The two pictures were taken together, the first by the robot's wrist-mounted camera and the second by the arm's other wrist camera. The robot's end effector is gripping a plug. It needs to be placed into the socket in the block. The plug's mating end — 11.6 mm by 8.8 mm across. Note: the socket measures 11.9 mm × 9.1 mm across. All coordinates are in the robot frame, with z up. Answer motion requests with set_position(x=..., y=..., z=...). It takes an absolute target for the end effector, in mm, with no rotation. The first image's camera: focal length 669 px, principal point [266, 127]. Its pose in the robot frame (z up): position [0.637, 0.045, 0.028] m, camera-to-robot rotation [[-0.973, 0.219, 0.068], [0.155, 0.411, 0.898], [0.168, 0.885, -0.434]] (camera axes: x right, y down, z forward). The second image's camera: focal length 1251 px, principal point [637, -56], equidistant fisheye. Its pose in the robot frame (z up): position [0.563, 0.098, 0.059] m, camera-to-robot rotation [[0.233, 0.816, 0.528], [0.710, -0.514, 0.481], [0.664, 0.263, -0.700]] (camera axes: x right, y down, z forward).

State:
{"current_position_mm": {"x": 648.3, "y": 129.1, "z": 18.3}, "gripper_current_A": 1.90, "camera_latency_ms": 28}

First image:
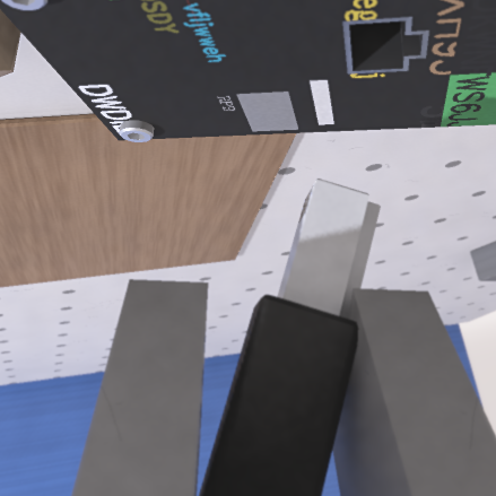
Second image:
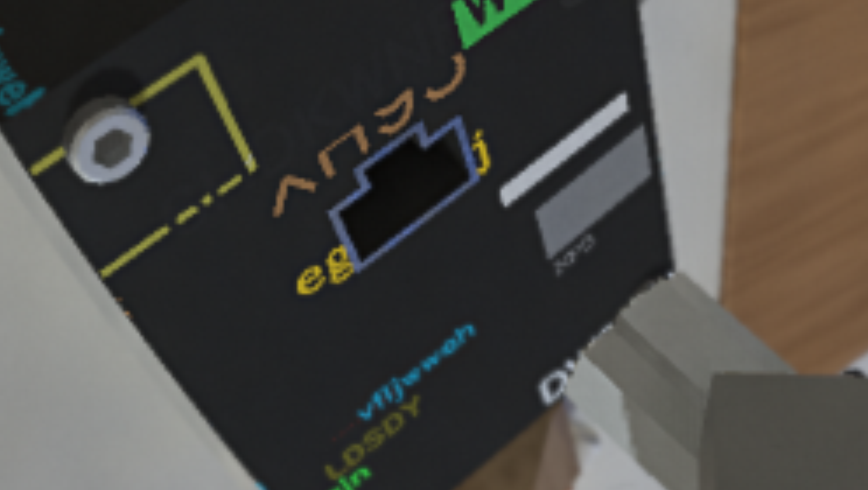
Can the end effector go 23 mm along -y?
set_position(x=648.3, y=106.1, z=18.3)
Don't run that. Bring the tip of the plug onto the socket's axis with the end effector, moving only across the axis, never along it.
set_position(x=642.2, y=123.9, z=19.5)
